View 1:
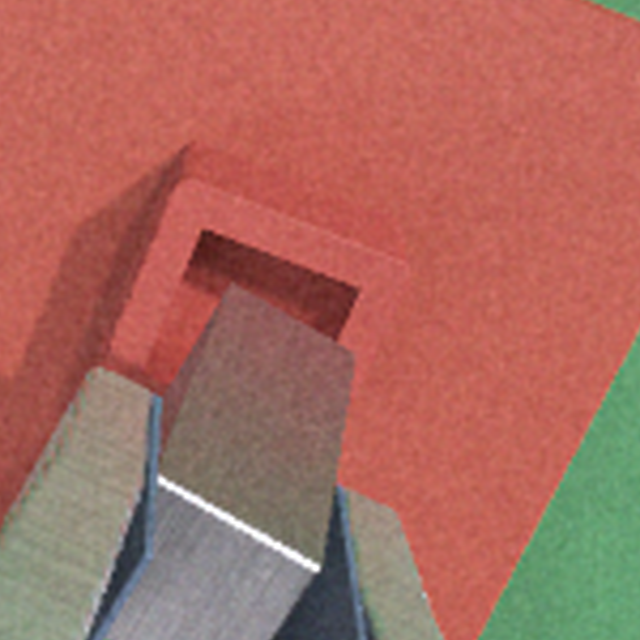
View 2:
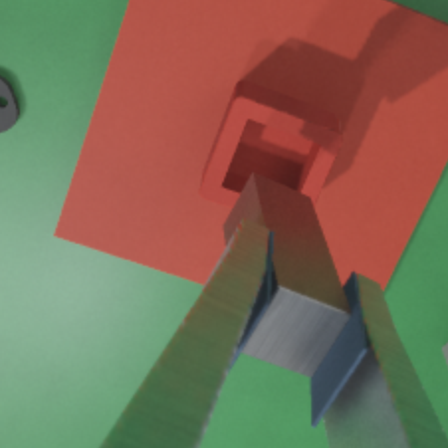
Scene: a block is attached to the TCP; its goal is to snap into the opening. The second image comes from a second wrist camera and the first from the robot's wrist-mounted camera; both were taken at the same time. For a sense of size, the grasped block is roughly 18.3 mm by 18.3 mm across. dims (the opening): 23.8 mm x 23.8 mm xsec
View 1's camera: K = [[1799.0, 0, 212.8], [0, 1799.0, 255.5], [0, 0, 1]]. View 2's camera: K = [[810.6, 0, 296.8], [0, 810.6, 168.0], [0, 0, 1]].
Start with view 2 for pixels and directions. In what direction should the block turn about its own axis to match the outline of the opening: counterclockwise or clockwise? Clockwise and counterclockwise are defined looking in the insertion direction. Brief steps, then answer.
Across its tip, its midline runs from (237,198) to (294,222)
Matched to the opening, that would run from (236,201) to (296,219)
So it's rolled about 7° clockwise
Answer: Counterclockwise
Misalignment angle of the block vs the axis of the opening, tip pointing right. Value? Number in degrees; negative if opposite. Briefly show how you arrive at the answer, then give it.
Tip at (266,210)
50 mm back along its center line: (290,311)
If it were straight, that would be at (266,303)
The difference has a component of 24.2 px right
At about 4.46 px/mm, that's 24.2 / 4.46 = 5.4 mm
Its tail end leans asin(5.4 / 50) = 6° that way, so its tip points left
Answer: -6
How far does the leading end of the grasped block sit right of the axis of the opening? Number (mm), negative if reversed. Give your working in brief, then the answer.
Tip at (266,210), opening at (270,166)
Gap along the axis ≈ 23.8 mm
Pushed straight in, it lands at (266,178)
Its miss has a component of 4.1 px left
Scale that way ≈ 3.26 px/mm
Offset = 4.1 / 3.26 = 1.3 mm
Answer: -1.3
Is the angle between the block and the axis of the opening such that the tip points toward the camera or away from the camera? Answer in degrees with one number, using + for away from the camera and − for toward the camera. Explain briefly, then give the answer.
If it were straight, the block would be seen about 25° from end-on
It's seen about 28° from end-on
Its tail end leans 28 - 25 = 3° away from the camera, so its tip points toward the camera
Answer: -3
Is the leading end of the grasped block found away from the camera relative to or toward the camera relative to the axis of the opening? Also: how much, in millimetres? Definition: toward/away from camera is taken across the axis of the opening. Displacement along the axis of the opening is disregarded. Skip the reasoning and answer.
4.1 mm away
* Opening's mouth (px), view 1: (250,331)
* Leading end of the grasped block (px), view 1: (259,374)
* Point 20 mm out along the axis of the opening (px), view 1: (249,390)
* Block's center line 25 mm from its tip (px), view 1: (235,453)
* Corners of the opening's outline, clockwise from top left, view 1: (202,227), (361,288), (295,432), (140,374)
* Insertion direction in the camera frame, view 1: [0.03, -0.34, 0.94]
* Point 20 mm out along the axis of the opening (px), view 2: (270,191)
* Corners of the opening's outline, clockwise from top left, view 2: (247,118), (321,145), (292,211), (220,186)
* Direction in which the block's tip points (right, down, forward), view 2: [-0.14, -0.41, 0.90]
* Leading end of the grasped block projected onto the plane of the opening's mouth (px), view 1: (259,305)
